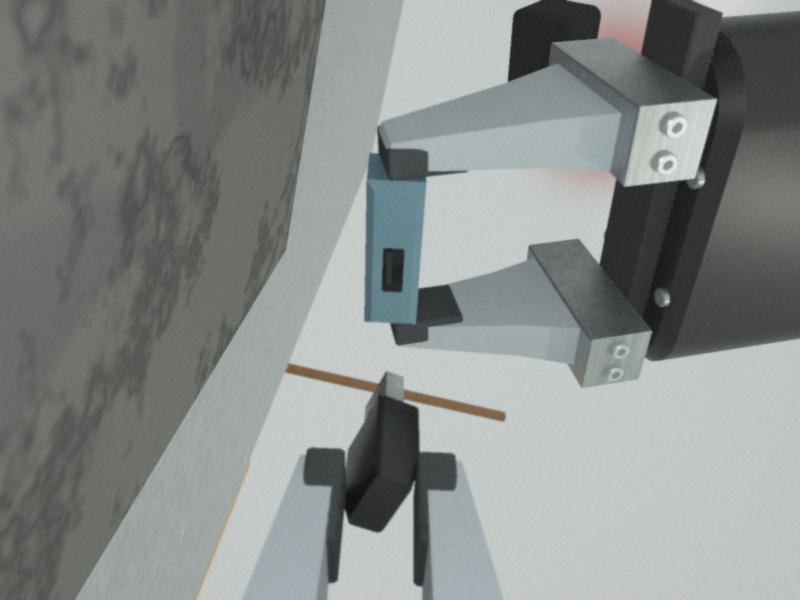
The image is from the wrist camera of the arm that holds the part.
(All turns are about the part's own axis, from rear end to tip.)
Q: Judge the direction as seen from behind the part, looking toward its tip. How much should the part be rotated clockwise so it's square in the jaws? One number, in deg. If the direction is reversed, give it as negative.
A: -22.2

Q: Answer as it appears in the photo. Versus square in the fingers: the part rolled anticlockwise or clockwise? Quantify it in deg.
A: 22.2° clockwise

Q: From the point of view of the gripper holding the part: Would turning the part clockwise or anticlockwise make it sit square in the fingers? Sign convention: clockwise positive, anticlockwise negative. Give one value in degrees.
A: -22.2

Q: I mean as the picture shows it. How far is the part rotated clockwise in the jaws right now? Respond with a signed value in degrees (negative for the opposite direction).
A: 22.2
